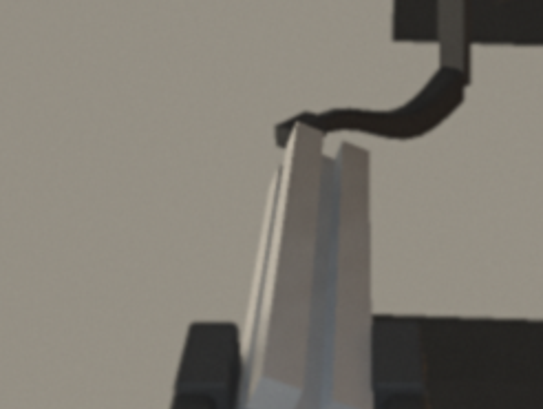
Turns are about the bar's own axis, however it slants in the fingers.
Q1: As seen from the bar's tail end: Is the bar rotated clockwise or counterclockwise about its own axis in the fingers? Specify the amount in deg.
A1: 23° clockwise
